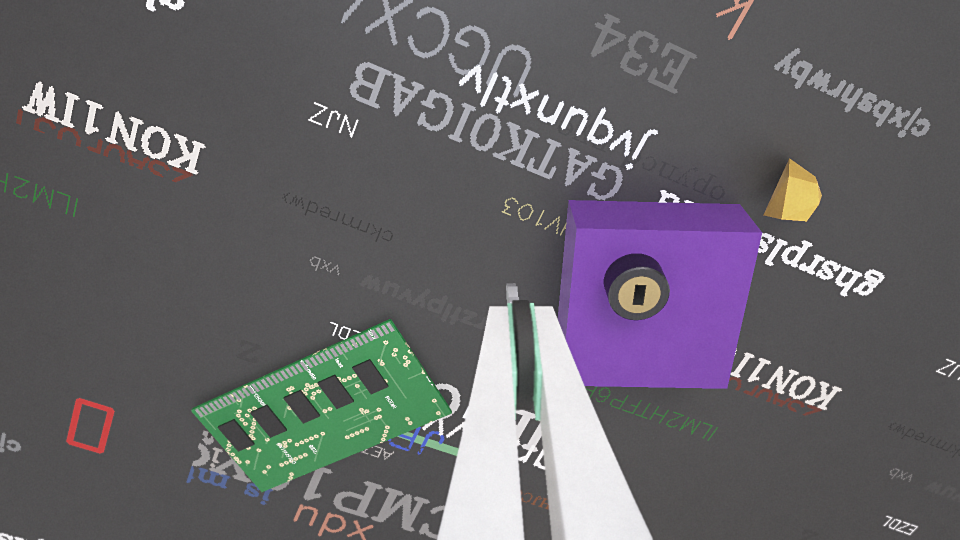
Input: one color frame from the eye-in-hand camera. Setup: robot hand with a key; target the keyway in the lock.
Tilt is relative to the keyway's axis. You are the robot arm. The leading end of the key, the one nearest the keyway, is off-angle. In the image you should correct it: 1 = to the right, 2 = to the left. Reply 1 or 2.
1
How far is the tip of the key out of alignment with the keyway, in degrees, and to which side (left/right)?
2 degrees, left
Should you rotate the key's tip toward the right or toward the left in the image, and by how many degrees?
Toward the right, 2°
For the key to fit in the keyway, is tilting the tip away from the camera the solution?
Yes
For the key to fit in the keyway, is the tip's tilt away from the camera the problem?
No
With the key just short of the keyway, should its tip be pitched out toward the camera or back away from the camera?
Back away from the camera
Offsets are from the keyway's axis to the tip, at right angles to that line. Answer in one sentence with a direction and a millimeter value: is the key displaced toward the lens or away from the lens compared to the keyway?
It is displaced 18.5 mm toward the lens.
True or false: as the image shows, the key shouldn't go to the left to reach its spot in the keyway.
True
